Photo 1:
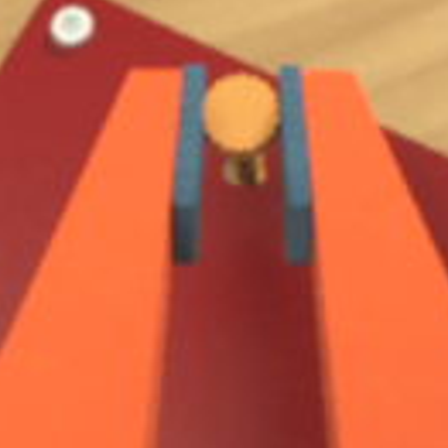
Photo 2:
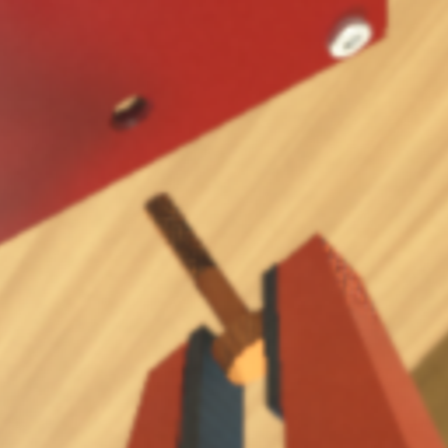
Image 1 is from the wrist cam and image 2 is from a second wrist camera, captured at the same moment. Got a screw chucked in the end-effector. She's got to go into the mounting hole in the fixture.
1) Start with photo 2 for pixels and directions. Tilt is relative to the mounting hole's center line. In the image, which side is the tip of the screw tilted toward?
Left
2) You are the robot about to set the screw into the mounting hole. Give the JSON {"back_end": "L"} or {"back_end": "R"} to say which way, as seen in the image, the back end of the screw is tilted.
{"back_end": "R"}
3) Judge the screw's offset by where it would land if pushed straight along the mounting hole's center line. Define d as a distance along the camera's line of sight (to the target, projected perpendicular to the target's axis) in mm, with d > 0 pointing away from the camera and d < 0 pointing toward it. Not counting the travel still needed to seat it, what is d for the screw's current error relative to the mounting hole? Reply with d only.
-4.7
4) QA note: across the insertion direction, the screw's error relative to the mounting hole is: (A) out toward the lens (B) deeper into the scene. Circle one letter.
A
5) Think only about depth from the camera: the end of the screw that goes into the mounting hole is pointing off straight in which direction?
Away from the camera
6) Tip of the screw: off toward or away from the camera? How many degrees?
Away, 4.2°
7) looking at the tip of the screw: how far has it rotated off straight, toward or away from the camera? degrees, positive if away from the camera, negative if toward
+4.2°
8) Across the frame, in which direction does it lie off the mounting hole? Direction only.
left
